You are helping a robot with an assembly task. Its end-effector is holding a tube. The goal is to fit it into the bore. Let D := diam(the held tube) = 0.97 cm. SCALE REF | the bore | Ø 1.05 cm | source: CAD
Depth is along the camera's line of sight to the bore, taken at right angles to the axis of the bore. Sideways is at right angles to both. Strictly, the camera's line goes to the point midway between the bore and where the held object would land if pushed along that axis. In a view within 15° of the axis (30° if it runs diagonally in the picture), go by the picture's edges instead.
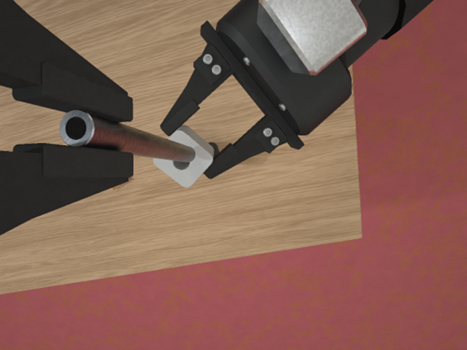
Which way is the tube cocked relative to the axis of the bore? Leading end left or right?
Right
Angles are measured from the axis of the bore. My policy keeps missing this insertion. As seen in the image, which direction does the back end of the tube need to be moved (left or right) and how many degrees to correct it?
Right, 18 degrees
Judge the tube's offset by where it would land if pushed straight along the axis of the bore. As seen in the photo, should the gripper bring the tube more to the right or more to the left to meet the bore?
It should bring it more to the left.
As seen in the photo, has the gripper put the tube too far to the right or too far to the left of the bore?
It has put it too far to the right.
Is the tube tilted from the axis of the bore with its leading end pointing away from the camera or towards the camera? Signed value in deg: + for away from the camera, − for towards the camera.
+12
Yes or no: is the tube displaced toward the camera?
Yes
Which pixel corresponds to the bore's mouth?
[181, 162]
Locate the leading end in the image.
[187, 154]
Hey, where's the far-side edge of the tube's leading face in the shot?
[183, 161]
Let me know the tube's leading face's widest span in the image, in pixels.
16 px
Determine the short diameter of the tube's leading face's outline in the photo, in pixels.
15 px
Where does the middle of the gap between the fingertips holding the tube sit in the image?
[121, 137]
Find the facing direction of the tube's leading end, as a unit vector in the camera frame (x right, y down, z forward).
[0.13, -0.01, 0.99]
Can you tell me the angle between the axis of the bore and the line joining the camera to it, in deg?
20°
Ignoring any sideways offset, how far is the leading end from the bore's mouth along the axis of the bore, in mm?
6 mm
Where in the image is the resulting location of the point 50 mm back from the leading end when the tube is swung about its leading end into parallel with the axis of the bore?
[170, 186]
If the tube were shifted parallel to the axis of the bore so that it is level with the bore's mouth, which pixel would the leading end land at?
[189, 151]
